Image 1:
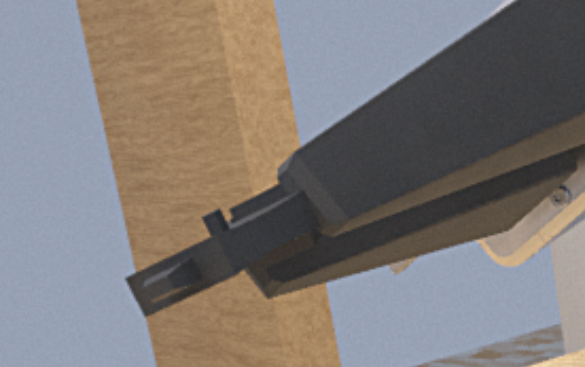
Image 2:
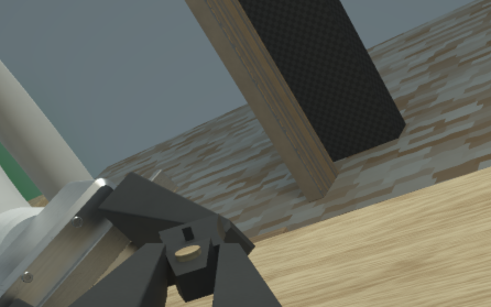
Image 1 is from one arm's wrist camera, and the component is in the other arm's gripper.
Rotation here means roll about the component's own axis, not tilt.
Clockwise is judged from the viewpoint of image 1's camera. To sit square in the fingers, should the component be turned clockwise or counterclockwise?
counterclockwise
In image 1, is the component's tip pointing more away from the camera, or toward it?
toward
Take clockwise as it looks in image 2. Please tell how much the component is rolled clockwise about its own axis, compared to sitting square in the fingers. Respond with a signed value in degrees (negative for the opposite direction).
-16.7
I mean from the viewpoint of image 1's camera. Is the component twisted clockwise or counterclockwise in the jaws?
clockwise
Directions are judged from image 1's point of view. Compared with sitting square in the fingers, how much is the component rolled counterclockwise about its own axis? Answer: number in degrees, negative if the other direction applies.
-16.7
